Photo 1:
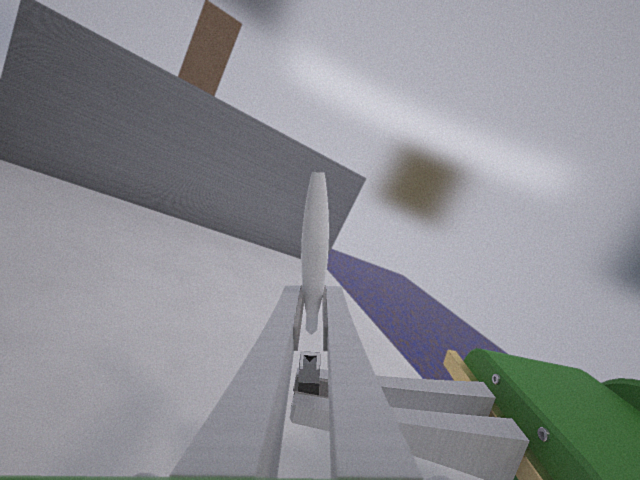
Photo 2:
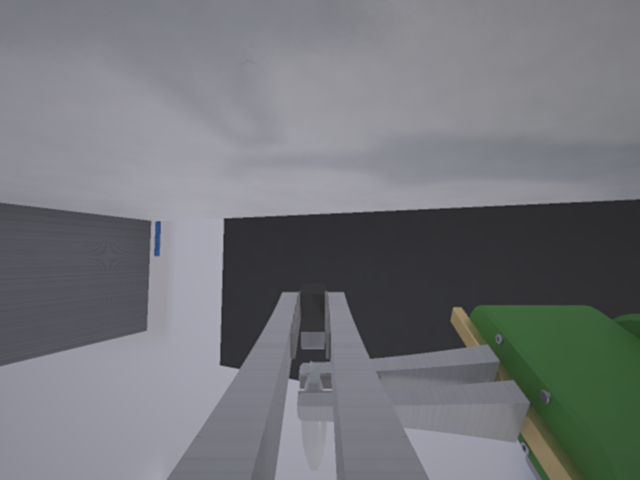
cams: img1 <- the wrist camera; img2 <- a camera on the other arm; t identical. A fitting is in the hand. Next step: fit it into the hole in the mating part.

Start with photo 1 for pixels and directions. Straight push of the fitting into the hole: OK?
Yes. It's lined up and straight, so slide it straight in.
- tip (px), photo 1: (311, 331)
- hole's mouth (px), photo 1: (310, 357)
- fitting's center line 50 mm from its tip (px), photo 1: (316, 216)
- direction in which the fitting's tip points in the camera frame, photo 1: [-0.04, 0.98, 0.21]
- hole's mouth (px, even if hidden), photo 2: (313, 342)
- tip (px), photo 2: (313, 365)
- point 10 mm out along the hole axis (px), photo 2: (313, 360)
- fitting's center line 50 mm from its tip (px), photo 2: (314, 443)
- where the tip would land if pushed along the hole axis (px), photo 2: (313, 342)
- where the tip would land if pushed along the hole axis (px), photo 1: (310, 357)
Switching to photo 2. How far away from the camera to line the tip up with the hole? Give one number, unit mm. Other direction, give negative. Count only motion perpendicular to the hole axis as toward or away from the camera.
0.1
